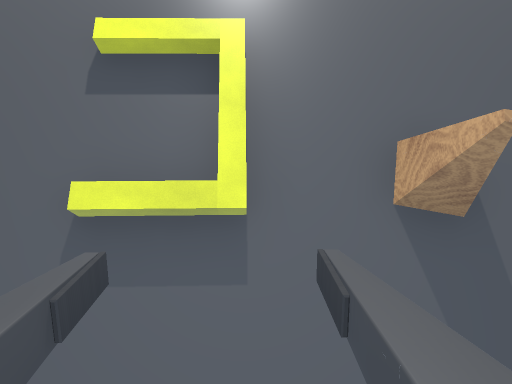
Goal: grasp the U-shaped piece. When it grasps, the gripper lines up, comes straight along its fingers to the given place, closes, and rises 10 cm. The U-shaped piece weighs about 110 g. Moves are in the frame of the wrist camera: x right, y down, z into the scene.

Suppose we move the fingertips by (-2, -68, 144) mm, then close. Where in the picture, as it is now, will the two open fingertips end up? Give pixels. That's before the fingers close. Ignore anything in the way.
(182, 135) and (282, 135)

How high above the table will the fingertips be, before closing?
9 mm

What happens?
It's held firmly, and lifts cleanly.
